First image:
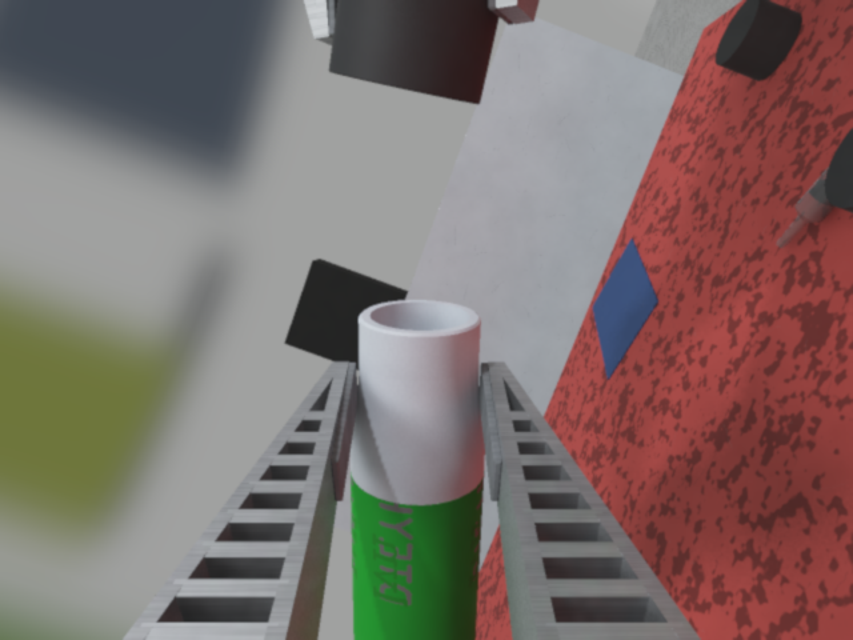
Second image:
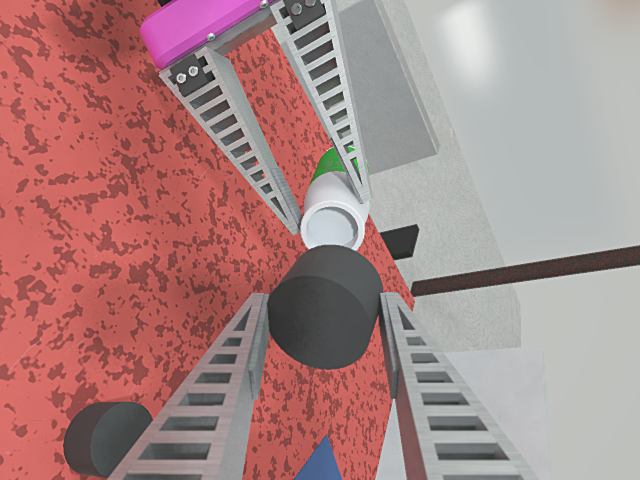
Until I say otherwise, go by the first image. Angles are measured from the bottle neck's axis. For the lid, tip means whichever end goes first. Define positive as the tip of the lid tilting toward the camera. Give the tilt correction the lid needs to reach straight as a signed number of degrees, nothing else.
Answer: 5
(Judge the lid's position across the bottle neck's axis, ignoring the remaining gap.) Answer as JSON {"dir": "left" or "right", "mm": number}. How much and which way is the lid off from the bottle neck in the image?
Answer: {"dir": "left", "mm": 4.9}
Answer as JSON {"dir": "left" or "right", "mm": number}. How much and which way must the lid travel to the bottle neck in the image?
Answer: {"dir": "right", "mm": 4.9}
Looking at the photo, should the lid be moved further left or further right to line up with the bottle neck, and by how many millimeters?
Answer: Further right, 4.9 mm
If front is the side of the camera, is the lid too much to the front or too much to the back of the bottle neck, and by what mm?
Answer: Too much to the back, 2.9 mm.
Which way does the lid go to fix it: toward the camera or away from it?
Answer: Toward the camera, 2.9 mm.
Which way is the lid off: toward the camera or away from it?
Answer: Away from the camera, 2.9 mm.
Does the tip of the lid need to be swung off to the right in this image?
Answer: Yes.
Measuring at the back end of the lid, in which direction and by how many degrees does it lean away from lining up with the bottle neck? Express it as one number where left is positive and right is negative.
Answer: -10°
